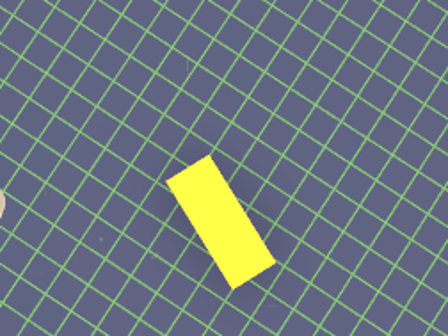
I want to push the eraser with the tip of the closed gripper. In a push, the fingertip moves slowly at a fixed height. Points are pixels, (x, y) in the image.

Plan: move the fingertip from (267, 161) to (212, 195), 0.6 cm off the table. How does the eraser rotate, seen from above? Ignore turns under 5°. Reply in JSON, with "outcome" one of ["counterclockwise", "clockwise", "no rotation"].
{"outcome": "counterclockwise"}
